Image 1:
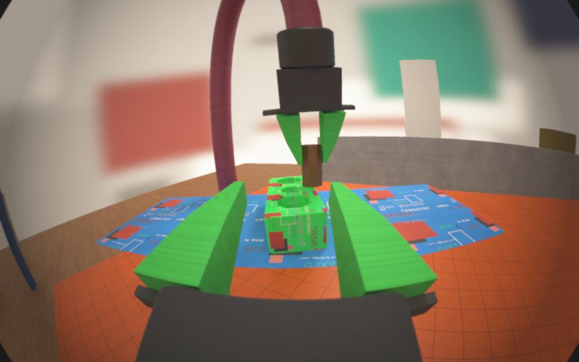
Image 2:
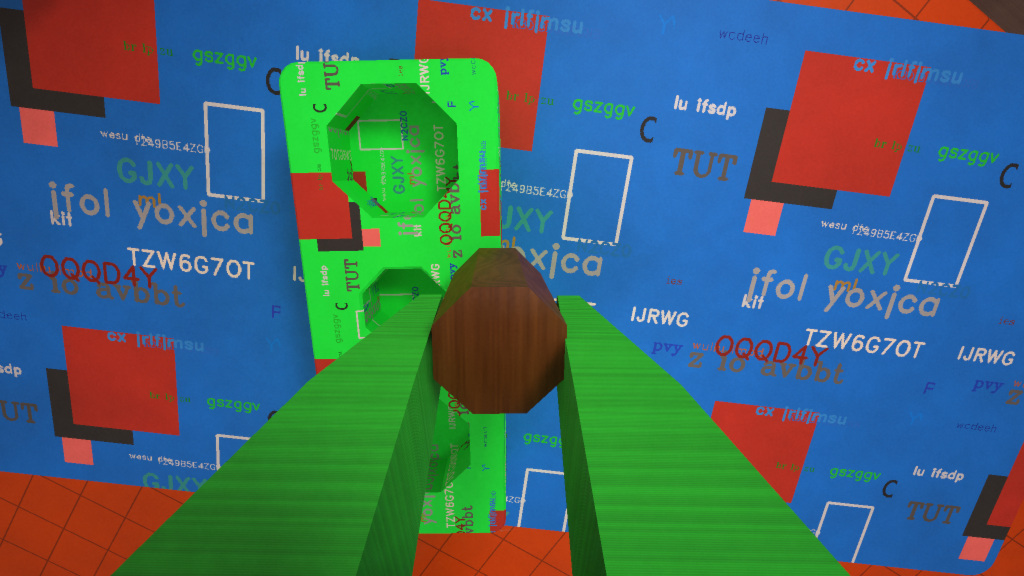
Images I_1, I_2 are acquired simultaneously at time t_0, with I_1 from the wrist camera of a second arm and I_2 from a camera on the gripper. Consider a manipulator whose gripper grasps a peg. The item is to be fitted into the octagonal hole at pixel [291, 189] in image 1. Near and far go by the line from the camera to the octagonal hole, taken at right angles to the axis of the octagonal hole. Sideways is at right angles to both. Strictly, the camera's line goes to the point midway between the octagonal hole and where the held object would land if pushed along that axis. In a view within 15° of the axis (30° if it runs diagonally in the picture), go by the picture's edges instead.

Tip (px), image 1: [312, 184]
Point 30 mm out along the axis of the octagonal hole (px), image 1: [289, 170]
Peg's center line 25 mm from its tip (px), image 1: [311, 169]
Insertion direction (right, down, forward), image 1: [0.08, 0.97, 0.25]
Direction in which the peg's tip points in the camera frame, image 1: [0.05, 0.97, 0.22]
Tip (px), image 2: [497, 290]
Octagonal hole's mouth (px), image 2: [405, 310]
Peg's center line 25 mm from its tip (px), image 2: [498, 308]
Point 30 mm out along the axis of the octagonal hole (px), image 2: [385, 338]
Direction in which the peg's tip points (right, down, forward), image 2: [-0.02, -0.23, 0.97]
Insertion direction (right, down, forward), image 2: [0.01, -0.25, 0.97]
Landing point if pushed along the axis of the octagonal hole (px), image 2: [497, 289]
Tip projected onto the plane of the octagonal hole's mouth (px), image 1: [312, 185]
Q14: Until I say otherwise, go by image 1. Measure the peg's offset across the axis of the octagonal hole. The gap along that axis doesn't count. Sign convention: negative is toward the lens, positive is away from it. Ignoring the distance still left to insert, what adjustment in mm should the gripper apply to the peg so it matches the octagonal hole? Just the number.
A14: -10.9
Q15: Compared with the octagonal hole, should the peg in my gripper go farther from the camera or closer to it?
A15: It should go closer to the camera.
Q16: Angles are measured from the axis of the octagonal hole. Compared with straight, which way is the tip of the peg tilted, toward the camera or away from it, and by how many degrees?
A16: Toward the camera, 2°
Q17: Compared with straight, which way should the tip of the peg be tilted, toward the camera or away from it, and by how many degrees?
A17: Away from the camera, 2°
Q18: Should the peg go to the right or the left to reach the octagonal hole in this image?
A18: The left
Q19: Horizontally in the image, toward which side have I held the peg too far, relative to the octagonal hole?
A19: The right.
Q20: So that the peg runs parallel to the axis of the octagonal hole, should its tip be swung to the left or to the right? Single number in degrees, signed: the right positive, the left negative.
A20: 2
